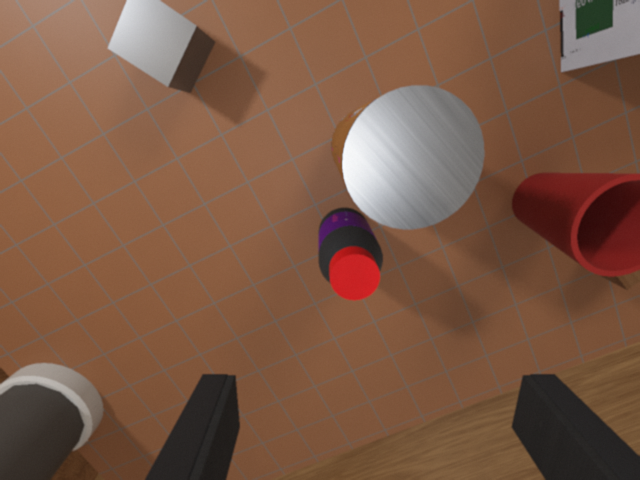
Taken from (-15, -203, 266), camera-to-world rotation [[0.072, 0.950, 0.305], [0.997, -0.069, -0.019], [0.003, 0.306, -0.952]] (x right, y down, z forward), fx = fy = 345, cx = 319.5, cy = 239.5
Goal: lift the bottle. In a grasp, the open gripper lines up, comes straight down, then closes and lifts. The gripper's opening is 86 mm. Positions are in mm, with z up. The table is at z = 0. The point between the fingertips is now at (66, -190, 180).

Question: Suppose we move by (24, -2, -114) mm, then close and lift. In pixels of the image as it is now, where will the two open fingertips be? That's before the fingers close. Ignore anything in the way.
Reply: (280, 299) and (413, 299)

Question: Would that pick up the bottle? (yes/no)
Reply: no

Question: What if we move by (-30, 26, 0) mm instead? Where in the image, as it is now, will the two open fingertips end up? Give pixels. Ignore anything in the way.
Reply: (316, 308) and (621, 309)

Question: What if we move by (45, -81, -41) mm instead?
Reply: (99, 422) and (283, 422)

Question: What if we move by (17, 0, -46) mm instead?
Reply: (266, 354) and (456, 355)

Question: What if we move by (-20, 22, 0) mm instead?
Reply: (304, 341) and (599, 341)

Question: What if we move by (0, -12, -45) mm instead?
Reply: (233, 325) and (431, 325)

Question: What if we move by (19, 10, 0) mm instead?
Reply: (277, 446) and (541, 446)
